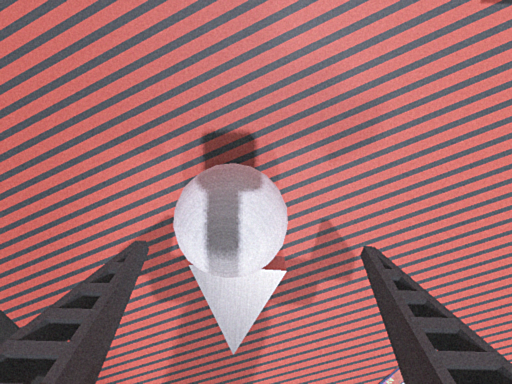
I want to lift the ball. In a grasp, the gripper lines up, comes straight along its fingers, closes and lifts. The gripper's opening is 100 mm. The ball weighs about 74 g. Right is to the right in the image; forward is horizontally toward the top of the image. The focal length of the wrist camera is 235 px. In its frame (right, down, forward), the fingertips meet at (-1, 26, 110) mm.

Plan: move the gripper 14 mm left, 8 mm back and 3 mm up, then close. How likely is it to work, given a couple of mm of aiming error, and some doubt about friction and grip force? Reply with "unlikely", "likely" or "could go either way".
unlikely
